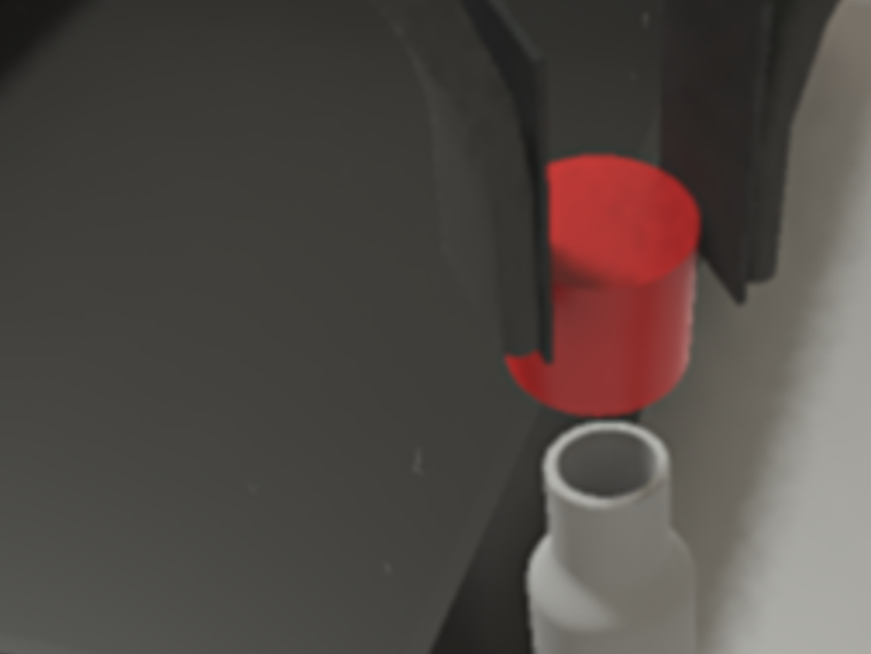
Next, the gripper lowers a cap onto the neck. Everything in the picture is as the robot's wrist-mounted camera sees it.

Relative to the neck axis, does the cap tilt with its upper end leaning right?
yes
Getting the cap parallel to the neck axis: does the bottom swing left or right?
right
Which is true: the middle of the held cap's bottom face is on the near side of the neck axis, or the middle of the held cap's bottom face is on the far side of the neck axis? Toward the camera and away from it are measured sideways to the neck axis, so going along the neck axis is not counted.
near side
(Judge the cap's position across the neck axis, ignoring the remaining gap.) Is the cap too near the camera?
Yes
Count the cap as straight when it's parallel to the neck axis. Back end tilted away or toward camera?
toward
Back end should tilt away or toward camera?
away
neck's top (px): (606, 462)
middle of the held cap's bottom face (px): (597, 349)
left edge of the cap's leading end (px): (505, 350)
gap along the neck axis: 17.2 mm
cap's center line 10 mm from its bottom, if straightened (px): (593, 265)
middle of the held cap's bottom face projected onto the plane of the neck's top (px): (603, 478)
